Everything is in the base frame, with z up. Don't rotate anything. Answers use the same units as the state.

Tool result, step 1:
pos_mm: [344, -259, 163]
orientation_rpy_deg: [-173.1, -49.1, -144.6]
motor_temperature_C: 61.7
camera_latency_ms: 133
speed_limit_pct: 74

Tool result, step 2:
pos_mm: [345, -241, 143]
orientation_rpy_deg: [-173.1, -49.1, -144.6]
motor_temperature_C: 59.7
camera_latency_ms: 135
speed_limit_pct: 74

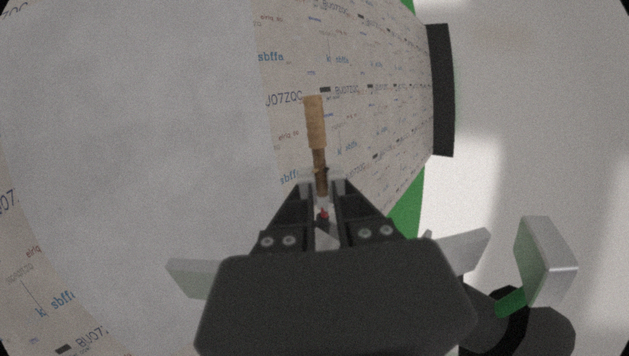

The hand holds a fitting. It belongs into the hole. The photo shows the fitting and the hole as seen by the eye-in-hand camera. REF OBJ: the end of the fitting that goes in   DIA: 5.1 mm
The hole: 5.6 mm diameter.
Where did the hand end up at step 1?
[344, -259, 163]
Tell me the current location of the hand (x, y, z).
[345, -241, 143]
